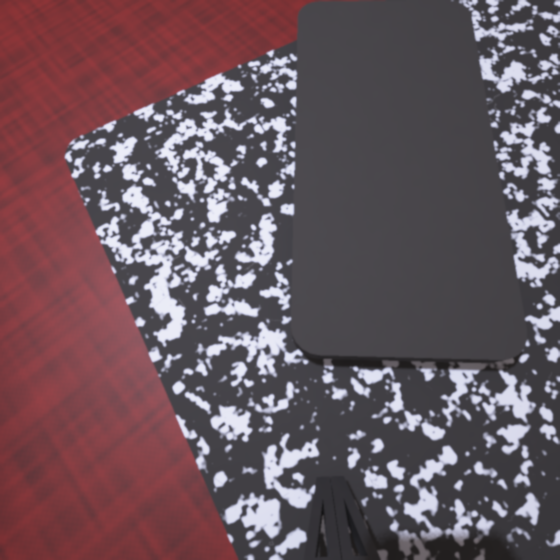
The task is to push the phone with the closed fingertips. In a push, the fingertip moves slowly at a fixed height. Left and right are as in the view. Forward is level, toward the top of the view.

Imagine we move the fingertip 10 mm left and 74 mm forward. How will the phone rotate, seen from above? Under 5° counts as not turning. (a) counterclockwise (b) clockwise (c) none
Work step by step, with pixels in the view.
The push goes from (330, 483) to (293, 253).
In the view, it goes mostly up.
The center of mass is at (390, 156).
The push's line passes left of the center of mass.
Pushing up, left of the center of mass, turns it clockwise.
Answer: b

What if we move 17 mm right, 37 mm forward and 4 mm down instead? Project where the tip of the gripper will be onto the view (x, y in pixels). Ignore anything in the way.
(374, 357)

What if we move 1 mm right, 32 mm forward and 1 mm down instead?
(329, 373)

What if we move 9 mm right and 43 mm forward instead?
(351, 339)
